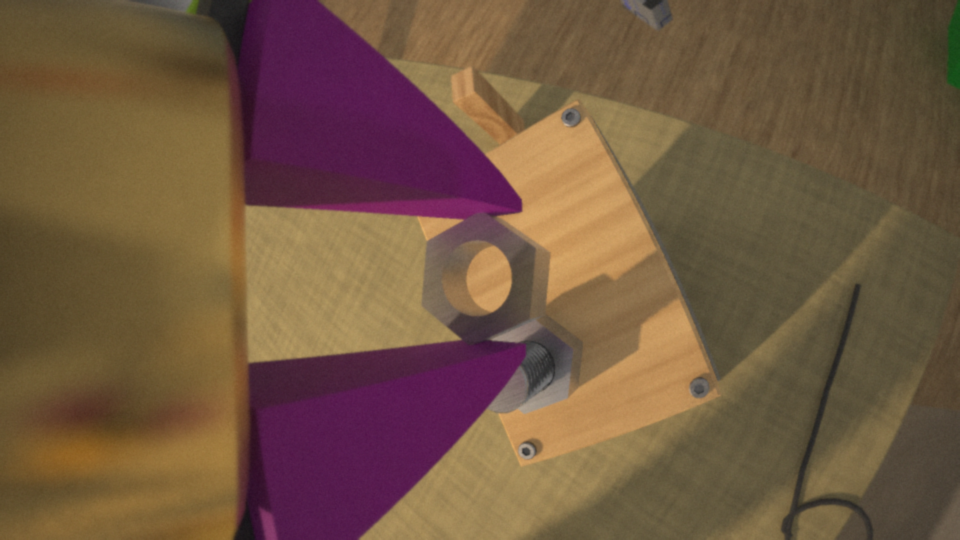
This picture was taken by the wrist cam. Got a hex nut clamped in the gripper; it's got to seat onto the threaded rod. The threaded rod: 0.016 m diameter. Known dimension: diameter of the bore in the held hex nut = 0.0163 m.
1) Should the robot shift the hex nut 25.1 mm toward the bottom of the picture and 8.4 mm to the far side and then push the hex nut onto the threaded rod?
No. Swing the hex nut's back end 3.7° to the far side, pivoting on its leading end. Then make that move, and push it straight on.

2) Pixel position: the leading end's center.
(497, 279)

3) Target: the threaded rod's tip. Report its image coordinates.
(498, 384)

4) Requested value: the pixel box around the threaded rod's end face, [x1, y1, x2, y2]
[472, 356, 525, 412]

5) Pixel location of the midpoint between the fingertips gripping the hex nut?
(497, 278)

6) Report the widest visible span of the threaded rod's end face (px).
57 px

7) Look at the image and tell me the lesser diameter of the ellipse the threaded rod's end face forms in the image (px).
51 px

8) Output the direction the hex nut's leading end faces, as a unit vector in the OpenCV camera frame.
[0.38, 0.03, 0.93]

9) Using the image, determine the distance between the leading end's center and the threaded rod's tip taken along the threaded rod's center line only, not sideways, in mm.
1.1 mm

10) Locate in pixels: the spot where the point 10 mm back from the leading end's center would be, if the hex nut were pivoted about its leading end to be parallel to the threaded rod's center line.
(479, 279)

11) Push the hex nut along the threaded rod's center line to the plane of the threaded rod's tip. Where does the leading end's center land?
(499, 279)
